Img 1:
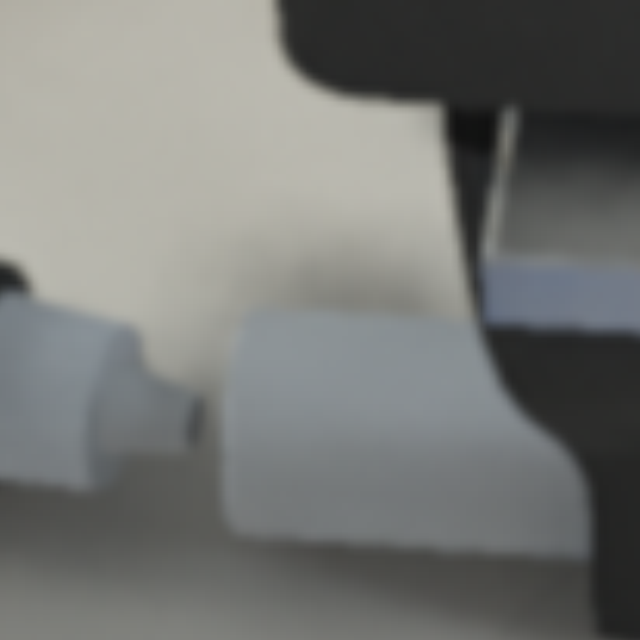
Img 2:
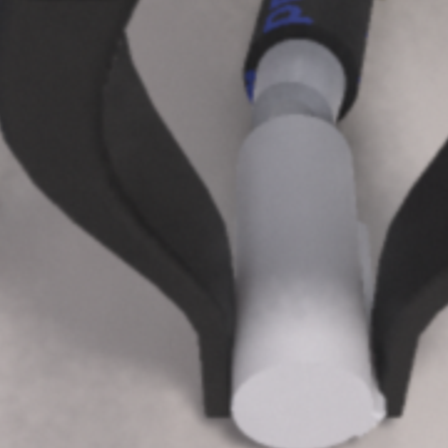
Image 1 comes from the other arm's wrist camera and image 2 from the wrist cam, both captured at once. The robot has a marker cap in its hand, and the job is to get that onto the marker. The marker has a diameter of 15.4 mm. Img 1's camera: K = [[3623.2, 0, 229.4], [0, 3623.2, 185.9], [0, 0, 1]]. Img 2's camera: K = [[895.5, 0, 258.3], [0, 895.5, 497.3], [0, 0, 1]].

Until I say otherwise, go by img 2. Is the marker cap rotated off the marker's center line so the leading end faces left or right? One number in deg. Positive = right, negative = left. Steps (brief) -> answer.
Leading end at (294, 165)
50 mm back along its center line: (302, 408)
If it were straight, that would be at (243, 407)
The difference has a component of 57.9 px right
At about 7.6 px/mm, that's 57.9 / 7.6 = 7.6 mm
Its rear end leans asin(7.6 / 50) = 9° that way, so its leading end points left
Answer: -9
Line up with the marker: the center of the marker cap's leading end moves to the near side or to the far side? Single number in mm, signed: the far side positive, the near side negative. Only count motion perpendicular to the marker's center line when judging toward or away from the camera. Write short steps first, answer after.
Img 2: leading end at (294, 165), marker at (286, 146)
Img 1: leading end at (243, 420), marker at (196, 421)
Let g be the gap along the axis, d the offset away from img 2's camera, and s the offset to the right in img 2
s ≈ 1.9 mm
In img 2 it looks 2.4 mm out along the axis: 0.6 g + 0.8 d - 0.01 s = 2.4
In img 1 it looks 3.7 mm out along the axis: 0.96 g + 0.18 d + 0.22 s = 3.7
Solving: g = 3.3 mm, d = 0.5 mm
Answer: -0.5
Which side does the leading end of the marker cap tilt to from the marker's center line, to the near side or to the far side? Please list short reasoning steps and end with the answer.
If it were straight, the marker cap would be seen about 38° from end-on
It's seen about 37° from end-on
Its rear end leans 38 - 37 = 1° to the near side, so its leading end points to the far side
Answer: Far side
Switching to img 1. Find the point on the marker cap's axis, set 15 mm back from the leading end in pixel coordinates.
(425, 431)
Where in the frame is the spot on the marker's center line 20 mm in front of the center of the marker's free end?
(433, 466)
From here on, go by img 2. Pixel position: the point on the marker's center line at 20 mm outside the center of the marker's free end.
(267, 230)
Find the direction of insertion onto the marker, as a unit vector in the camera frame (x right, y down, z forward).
[0.16, -0.84, 0.53]
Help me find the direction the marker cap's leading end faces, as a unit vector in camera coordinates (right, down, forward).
[0.00, -0.84, 0.54]
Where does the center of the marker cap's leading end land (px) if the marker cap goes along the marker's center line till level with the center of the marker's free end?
(297, 152)
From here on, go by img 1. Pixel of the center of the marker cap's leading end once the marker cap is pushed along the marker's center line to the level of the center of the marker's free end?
(204, 413)
